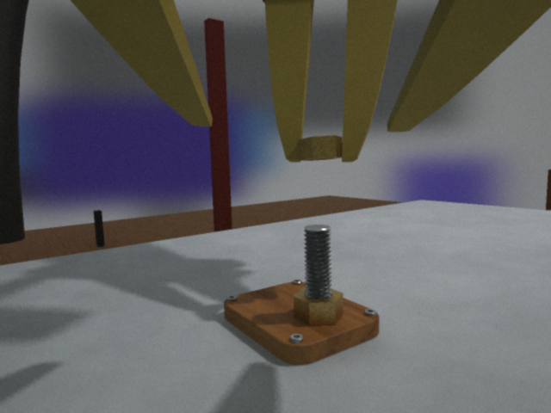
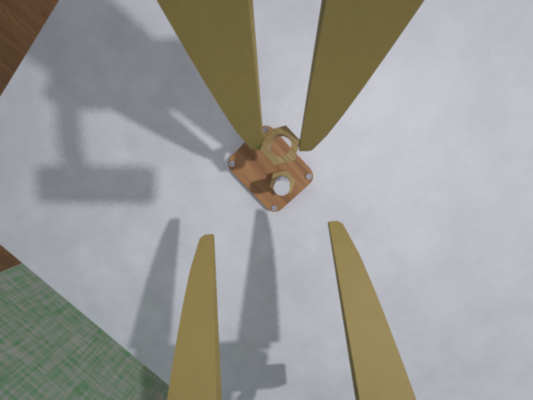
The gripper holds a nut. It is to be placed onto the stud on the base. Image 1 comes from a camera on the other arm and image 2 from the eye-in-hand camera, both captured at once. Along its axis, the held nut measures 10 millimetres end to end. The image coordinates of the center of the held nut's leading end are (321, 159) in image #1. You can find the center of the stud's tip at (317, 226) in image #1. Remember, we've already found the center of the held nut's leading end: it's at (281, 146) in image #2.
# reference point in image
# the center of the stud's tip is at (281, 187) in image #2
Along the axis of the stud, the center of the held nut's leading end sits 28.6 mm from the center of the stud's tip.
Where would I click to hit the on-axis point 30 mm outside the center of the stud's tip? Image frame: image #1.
(316, 156)
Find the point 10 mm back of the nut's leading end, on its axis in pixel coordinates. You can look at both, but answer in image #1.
(319, 138)
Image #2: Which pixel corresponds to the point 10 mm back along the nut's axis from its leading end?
(280, 145)
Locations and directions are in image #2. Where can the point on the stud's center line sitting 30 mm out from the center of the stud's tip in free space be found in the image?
(280, 194)
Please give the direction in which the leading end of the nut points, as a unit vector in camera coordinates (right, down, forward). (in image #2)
[0.13, -0.12, 0.98]
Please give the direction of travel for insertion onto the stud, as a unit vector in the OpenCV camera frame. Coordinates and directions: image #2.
[0.08, -0.18, 0.98]
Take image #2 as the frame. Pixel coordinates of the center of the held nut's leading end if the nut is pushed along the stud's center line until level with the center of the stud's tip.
(282, 148)
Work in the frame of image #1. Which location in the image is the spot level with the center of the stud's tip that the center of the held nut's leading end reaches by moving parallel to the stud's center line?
(321, 216)
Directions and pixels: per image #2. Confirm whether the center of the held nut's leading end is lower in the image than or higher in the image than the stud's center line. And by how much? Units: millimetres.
28.1 mm higher
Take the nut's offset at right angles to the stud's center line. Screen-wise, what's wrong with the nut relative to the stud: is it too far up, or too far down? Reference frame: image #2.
It's too far up on the screen.
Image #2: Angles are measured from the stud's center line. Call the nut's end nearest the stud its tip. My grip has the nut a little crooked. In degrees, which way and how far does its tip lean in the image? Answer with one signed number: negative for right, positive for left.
-3.2°
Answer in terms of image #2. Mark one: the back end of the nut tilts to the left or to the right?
left
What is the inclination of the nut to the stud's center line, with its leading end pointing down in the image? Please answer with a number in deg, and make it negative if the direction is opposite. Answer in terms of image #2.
3.6
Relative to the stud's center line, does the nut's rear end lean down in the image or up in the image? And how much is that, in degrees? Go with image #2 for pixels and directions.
3.6 deg up
